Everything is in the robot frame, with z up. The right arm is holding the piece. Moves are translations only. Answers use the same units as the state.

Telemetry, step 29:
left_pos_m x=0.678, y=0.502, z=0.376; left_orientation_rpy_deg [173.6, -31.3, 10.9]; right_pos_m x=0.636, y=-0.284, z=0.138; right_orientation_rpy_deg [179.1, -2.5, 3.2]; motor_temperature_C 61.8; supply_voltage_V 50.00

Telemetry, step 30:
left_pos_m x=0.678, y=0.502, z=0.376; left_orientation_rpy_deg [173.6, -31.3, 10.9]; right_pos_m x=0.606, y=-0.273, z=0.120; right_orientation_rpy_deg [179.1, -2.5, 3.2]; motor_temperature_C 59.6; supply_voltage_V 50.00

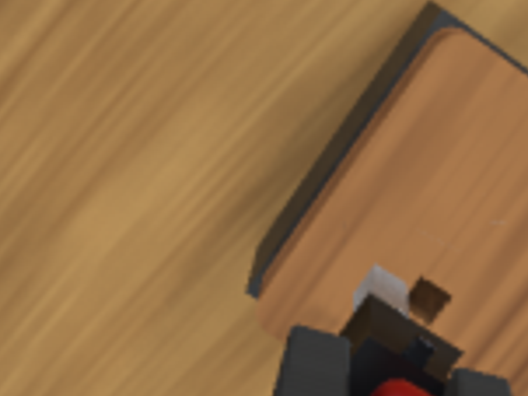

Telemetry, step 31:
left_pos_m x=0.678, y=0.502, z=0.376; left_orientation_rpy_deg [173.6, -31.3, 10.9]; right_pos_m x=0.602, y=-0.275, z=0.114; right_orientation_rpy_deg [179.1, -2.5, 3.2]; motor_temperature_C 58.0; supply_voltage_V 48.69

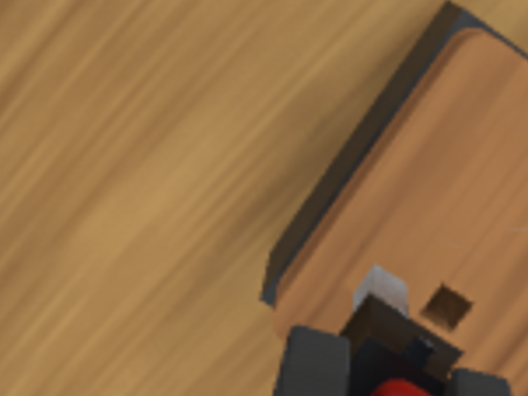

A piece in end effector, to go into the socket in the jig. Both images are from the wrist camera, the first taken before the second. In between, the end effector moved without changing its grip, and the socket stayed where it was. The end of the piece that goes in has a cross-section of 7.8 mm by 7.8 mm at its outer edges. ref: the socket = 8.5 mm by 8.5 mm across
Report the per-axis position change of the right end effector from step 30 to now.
x=-0.004, y=-0.002, z=-0.006
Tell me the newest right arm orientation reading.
[179.1, -2.5, 3.2]
